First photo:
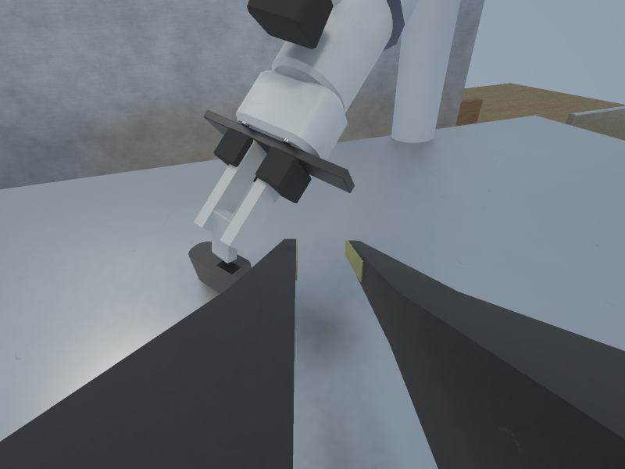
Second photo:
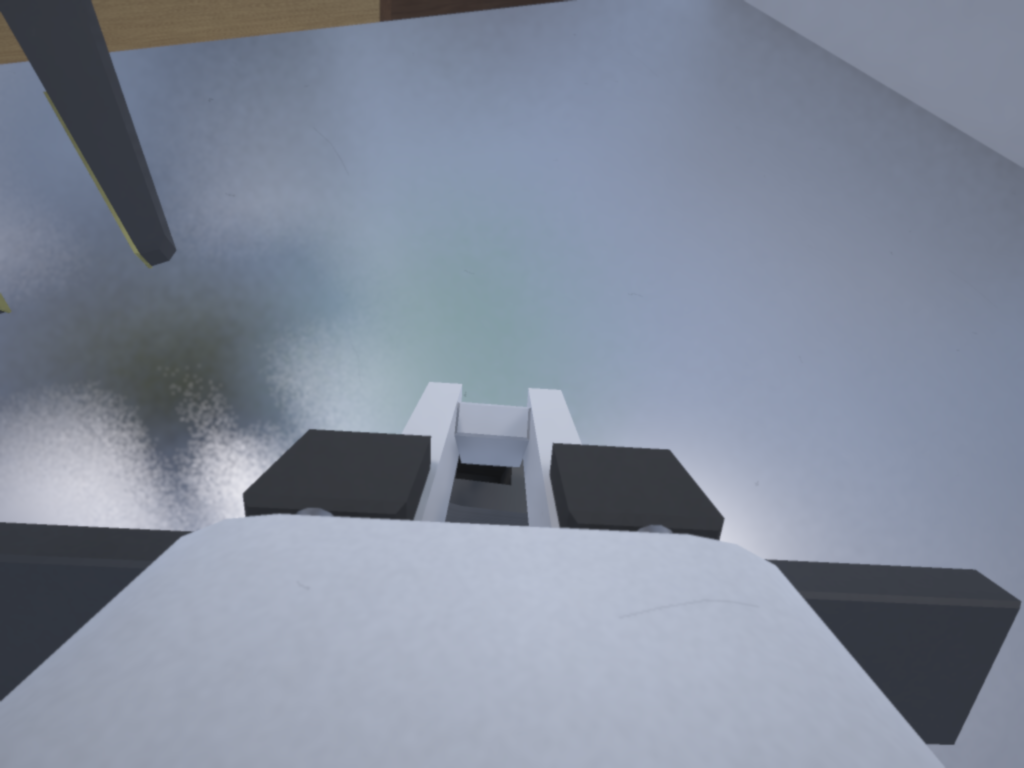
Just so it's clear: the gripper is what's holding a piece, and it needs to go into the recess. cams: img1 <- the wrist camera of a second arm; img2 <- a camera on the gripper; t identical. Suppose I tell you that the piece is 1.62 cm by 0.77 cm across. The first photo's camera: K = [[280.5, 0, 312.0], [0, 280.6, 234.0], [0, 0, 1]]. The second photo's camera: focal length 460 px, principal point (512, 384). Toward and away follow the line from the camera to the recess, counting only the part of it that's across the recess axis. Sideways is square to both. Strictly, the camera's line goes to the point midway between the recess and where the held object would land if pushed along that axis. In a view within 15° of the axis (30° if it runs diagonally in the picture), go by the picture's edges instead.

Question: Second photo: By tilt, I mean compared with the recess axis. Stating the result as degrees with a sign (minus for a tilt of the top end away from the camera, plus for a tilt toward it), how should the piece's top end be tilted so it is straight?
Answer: -16.1°
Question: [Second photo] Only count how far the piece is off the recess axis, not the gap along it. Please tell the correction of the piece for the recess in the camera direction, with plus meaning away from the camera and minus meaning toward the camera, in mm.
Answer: -1 mm
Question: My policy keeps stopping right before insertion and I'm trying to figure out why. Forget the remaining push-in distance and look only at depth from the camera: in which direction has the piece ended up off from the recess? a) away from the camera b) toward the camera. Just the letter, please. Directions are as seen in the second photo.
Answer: a
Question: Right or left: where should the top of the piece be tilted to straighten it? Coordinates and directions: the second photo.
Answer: right
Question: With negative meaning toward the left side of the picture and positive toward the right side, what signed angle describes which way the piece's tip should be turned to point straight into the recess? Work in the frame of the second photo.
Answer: -5.0°
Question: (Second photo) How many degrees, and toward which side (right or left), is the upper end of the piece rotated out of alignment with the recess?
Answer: 5.0° to the left
